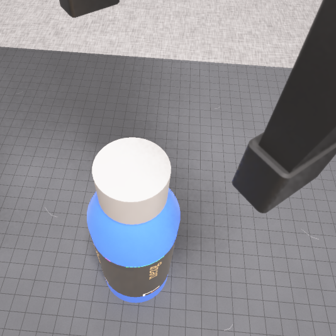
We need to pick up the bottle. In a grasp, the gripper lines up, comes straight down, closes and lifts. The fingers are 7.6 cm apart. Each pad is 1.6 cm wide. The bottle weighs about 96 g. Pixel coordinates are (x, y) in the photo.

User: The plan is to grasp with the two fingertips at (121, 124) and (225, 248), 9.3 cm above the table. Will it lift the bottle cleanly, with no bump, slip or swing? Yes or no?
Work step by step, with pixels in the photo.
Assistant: Way in: clear.
The fingers overlap it by 2.3 cm from their tips.
They meet a corner or a slope.
That's too steep for friction to hold.
Answer: No
